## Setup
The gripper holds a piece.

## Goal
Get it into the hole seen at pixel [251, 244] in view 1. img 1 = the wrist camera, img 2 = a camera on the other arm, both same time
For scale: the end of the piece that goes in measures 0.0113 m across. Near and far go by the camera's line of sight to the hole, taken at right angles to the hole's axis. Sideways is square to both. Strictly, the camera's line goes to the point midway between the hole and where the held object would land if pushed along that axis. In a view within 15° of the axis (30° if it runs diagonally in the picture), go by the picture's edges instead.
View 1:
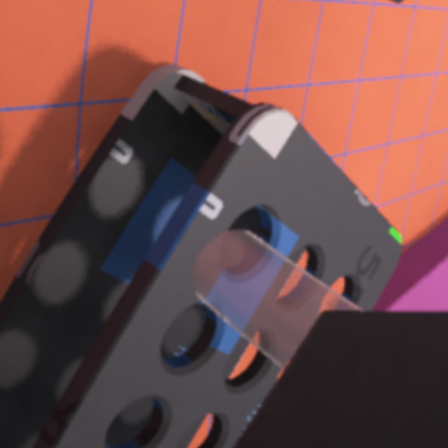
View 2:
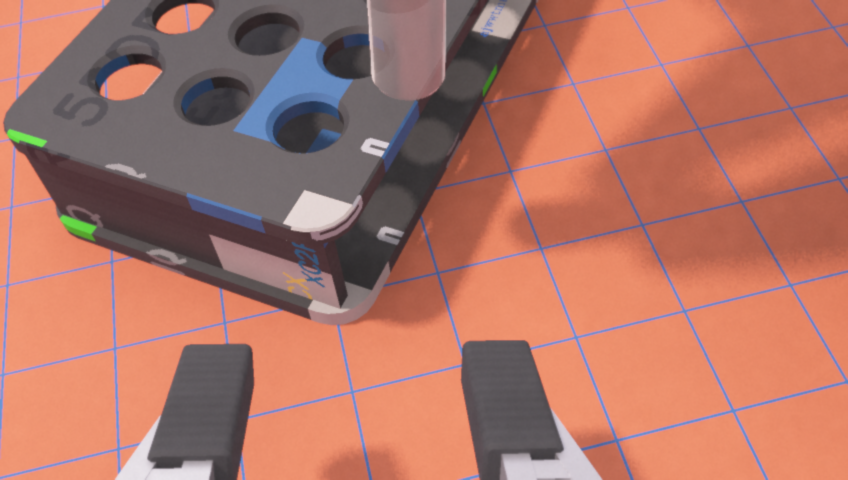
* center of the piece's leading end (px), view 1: (223, 264)
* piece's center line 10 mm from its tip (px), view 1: (273, 303)
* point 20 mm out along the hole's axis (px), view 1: (347, 298)
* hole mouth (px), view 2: (307, 122)
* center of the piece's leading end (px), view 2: (408, 78)
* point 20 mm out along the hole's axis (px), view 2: (284, 28)
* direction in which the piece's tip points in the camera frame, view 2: [0.00, 0.66, 0.75]
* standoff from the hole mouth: 11 mm
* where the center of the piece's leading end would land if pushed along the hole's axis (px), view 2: (413, 127)
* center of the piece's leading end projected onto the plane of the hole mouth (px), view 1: (173, 231)
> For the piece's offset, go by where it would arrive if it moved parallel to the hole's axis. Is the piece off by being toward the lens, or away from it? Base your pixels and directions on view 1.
Toward the lens, 17 mm.
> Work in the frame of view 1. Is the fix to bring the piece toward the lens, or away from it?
Away from the lens, 17 mm.
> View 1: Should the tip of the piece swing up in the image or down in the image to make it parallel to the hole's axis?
down
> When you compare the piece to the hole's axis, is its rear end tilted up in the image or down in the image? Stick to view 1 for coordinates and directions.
down
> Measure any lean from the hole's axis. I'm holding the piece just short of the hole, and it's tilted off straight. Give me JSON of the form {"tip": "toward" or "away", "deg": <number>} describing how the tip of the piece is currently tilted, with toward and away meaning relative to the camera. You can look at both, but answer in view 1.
{"tip": "away", "deg": 2}
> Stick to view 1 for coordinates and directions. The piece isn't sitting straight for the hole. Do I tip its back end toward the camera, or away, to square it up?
Away
